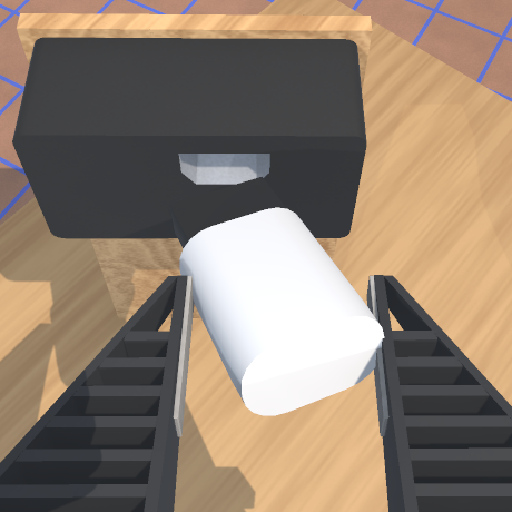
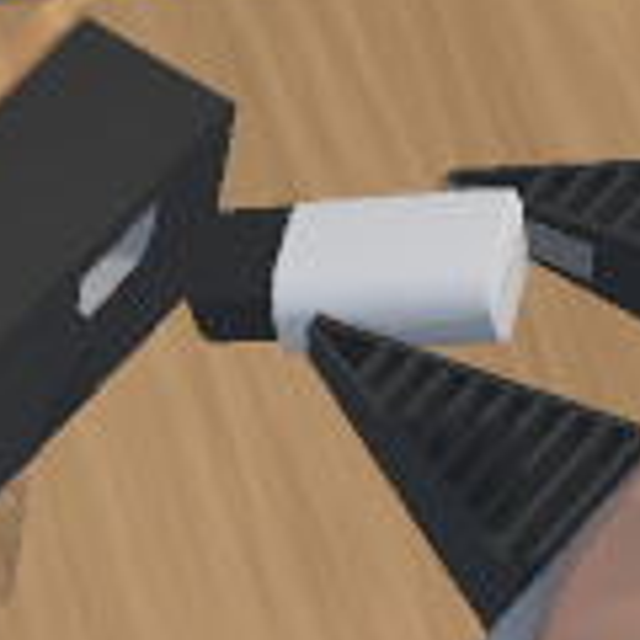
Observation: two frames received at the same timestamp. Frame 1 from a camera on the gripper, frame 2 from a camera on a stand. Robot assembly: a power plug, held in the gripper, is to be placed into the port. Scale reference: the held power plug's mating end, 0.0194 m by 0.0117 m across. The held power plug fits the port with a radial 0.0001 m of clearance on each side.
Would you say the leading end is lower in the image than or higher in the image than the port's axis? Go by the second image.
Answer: Higher

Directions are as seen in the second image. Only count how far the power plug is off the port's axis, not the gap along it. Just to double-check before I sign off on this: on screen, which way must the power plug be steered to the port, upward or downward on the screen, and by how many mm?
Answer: Downward, 4.8 mm

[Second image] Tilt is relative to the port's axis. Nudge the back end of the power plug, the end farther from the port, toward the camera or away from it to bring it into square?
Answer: Away from it

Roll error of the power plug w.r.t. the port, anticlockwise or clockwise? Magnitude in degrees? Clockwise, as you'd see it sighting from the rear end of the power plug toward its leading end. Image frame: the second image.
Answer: Anticlockwise, 1 degree

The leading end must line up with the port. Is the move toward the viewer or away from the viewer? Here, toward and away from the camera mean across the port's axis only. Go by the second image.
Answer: Away

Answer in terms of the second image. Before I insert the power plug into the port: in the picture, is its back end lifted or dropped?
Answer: Lifted

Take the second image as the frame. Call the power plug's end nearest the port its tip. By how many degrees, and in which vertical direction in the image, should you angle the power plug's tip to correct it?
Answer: 32° up
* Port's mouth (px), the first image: (225, 169)
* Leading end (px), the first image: (219, 213)
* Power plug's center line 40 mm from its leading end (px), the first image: (300, 342)
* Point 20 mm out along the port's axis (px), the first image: (222, 249)
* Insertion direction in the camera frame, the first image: [-0.01, -0.82, 0.57]
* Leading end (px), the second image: (209, 284)
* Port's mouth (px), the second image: (116, 265)
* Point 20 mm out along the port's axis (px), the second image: (223, 329)
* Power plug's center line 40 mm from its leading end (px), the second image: (469, 267)
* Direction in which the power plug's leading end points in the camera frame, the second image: [-0.89, 0.00, 0.45]
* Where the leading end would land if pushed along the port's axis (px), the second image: (120, 230)
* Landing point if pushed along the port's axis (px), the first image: (222, 147)

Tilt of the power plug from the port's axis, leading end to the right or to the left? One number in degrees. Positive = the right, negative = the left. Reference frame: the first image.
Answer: -20

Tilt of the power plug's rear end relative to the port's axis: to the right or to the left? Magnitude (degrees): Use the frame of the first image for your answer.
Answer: Right, 20 degrees
